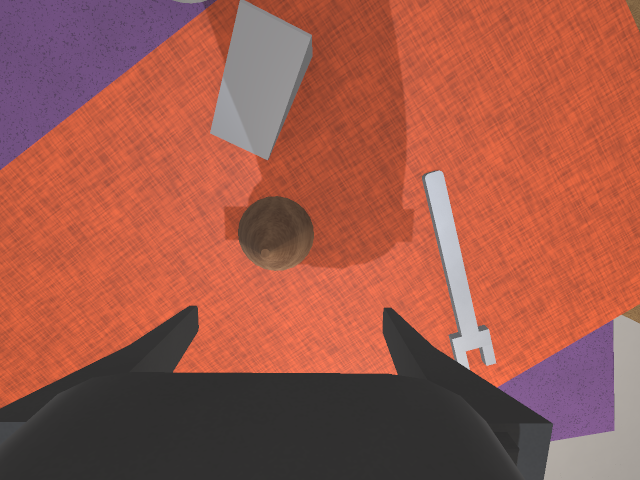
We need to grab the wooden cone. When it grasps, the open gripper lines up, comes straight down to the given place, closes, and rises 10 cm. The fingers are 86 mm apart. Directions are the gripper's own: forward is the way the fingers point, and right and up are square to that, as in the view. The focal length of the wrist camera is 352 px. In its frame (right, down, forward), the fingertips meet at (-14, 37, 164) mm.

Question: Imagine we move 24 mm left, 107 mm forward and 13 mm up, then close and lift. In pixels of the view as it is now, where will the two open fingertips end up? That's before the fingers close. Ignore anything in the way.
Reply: (211, 241) and (325, 242)

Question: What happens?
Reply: It's held firmly, and lifts cleanly.

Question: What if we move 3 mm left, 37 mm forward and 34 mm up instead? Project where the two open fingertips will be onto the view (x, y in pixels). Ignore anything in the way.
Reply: (211, 231) and (367, 233)

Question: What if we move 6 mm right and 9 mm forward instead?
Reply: (216, 310) and (391, 311)

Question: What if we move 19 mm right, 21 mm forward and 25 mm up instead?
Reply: (245, 254) and (413, 256)

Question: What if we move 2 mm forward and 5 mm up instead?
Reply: (198, 305) and (382, 306)
